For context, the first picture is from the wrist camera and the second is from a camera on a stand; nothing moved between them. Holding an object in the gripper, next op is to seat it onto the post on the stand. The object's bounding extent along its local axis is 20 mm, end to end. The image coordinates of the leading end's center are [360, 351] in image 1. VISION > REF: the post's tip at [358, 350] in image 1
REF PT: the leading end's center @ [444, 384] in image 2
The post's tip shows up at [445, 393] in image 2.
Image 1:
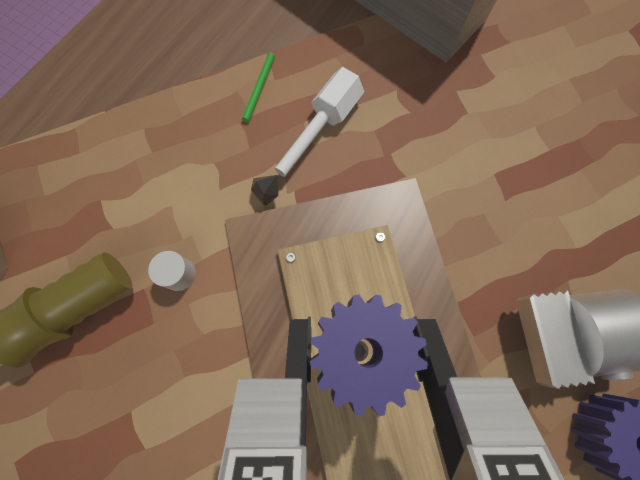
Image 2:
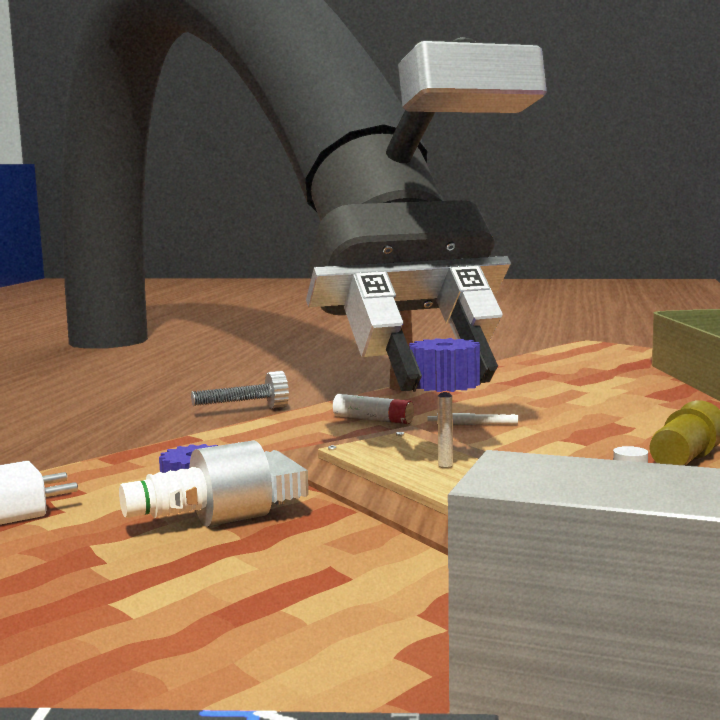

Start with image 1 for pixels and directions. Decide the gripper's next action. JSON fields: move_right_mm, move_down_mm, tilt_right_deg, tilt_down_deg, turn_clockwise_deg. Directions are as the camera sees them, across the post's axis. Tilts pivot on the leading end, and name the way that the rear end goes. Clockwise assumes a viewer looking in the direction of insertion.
{"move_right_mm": -0.1, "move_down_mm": 0.0, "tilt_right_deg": 0, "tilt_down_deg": 0, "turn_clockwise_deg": 0}
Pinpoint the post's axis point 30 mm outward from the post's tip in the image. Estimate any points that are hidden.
[371, 353]
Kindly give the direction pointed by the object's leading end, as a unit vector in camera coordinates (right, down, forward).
[-0.02, 0.25, 0.97]
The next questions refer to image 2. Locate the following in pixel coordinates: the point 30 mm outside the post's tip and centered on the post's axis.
[444, 331]
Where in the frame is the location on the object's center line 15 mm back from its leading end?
[444, 353]
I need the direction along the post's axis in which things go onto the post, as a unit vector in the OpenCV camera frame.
[0.02, 0.98, 0.19]
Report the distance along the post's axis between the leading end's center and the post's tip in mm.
4.4 mm
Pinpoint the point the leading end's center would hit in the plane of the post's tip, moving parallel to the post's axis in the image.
[444, 393]
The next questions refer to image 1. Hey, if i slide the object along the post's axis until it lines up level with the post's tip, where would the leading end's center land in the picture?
[359, 350]
